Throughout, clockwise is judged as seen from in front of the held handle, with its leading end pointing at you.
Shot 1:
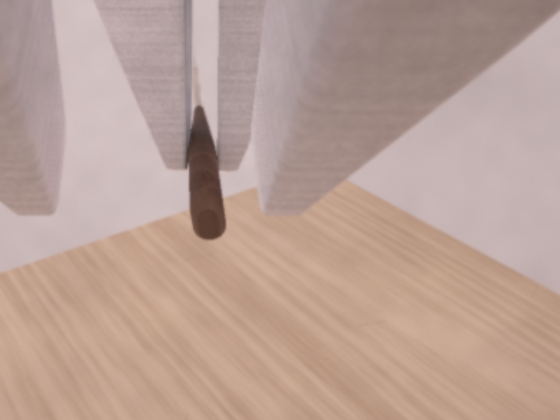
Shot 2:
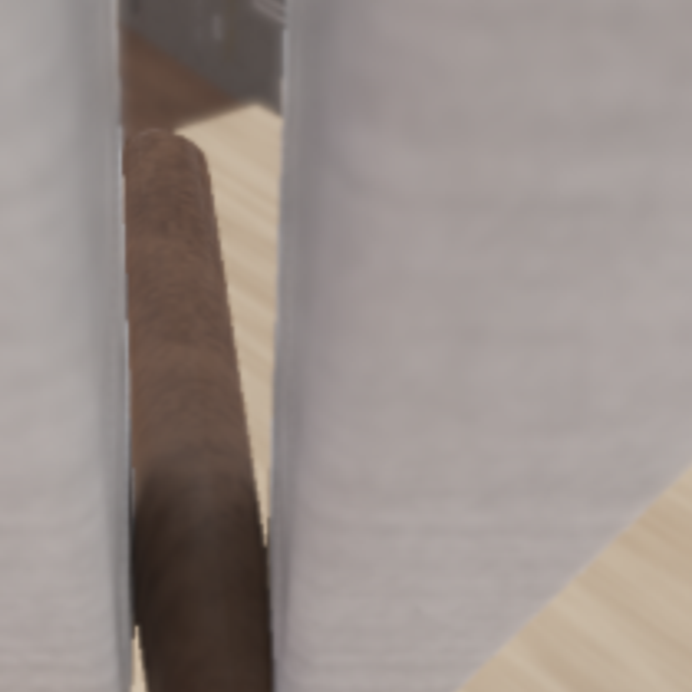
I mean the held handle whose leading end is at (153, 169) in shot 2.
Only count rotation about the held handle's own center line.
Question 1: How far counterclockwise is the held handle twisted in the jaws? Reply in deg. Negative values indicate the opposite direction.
9
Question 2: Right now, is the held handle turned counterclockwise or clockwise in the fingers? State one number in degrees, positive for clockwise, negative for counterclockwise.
-9
